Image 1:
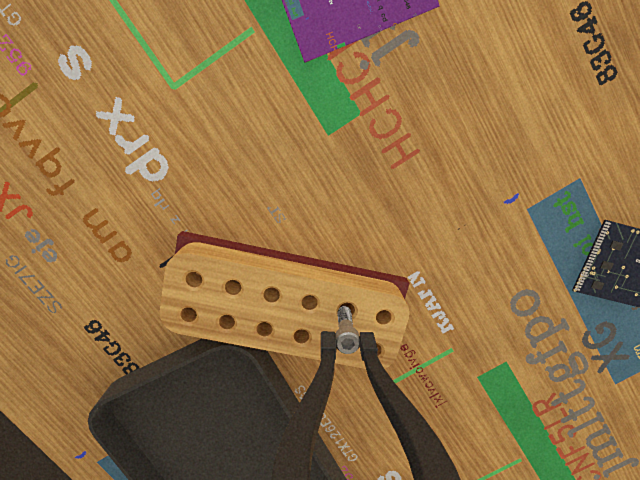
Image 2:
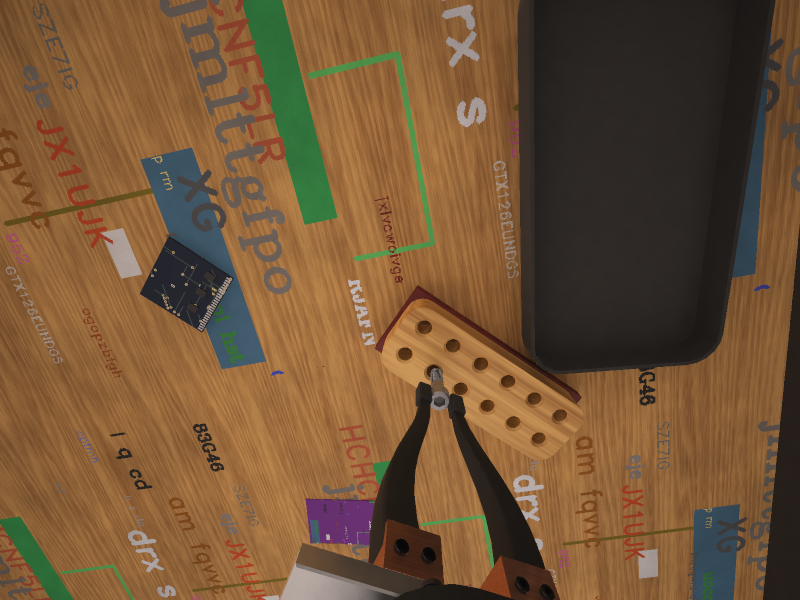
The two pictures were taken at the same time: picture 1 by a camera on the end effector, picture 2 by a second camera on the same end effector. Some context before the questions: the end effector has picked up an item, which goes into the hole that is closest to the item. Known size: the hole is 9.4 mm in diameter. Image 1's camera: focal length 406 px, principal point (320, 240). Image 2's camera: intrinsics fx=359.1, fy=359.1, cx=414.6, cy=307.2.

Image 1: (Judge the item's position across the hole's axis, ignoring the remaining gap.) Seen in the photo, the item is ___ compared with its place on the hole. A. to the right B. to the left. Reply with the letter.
B
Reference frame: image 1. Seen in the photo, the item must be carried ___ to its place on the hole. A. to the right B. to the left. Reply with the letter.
A
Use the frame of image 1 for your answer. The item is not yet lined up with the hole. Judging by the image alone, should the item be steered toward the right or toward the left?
Toward the right
